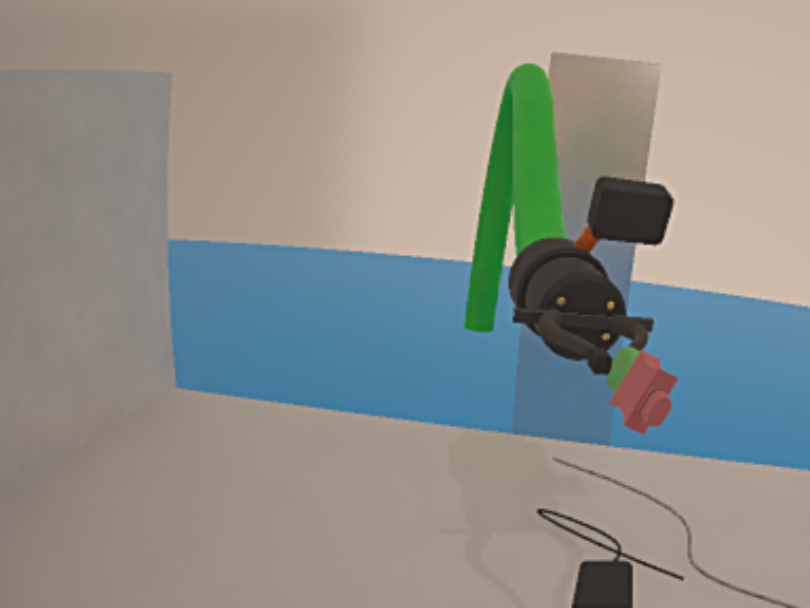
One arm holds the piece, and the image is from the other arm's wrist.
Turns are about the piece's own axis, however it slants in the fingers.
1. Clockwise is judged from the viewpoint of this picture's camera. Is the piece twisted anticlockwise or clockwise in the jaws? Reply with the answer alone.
clockwise

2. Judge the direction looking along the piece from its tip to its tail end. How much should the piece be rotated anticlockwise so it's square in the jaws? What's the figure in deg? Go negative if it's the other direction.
22.8
